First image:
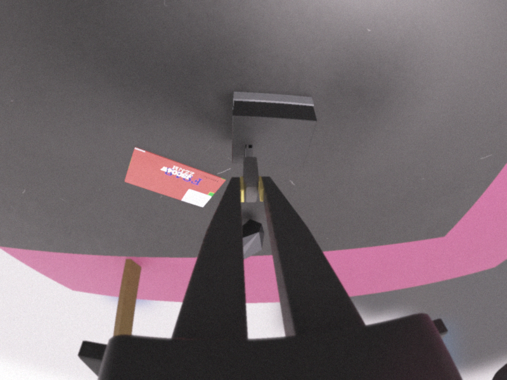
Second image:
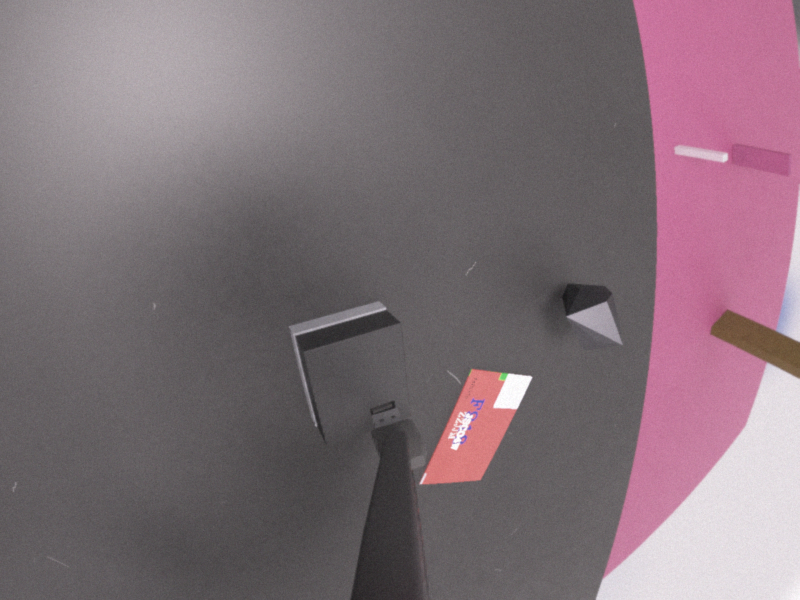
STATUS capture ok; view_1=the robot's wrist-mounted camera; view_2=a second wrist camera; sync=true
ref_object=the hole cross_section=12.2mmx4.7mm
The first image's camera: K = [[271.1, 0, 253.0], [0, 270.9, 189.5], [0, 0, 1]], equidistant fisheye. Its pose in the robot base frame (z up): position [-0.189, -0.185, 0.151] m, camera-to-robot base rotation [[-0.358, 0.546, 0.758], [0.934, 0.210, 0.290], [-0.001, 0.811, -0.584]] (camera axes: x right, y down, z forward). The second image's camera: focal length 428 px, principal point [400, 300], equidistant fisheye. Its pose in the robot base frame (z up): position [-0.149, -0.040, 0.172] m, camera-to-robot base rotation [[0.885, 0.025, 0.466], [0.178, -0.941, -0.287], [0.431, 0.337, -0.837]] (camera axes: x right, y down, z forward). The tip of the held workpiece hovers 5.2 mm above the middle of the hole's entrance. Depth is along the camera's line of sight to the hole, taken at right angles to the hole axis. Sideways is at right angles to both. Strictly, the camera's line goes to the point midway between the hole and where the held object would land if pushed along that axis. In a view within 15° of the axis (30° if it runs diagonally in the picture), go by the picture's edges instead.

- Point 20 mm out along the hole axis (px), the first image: [248, 174]
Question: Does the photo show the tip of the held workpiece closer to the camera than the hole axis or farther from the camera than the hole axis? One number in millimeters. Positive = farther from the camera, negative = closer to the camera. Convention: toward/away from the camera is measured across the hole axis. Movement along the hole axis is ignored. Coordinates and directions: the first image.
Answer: -1.4
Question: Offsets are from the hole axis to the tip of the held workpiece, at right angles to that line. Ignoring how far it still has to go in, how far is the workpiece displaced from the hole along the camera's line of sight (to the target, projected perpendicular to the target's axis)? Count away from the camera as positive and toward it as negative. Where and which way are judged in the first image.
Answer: -1.4 mm
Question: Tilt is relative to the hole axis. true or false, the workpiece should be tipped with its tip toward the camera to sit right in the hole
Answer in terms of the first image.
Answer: true
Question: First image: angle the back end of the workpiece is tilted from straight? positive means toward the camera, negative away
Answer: +8°
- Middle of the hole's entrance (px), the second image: [383, 408]
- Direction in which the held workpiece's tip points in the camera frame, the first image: [-0.06, -0.72, 0.69]
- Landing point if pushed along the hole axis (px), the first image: [248, 149]
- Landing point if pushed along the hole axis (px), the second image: [380, 409]
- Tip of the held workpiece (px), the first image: [248, 155]
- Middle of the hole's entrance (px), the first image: [248, 151]
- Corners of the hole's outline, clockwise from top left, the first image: [245, 144], [252, 144], [251, 157], [244, 157]
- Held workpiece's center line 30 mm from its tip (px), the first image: [251, 188]
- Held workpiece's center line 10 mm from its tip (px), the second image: [391, 428]
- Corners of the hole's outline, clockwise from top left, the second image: [370, 408], [394, 400], [395, 407], [371, 416]
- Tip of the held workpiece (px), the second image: [384, 415]
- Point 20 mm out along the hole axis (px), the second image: [402, 433]
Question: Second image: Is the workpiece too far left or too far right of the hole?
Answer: left
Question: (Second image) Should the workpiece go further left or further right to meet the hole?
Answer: right
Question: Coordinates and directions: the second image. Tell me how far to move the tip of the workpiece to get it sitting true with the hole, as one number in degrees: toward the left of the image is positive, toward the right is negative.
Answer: 7°
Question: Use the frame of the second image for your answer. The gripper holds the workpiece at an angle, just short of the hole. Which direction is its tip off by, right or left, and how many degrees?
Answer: Right, 7 degrees
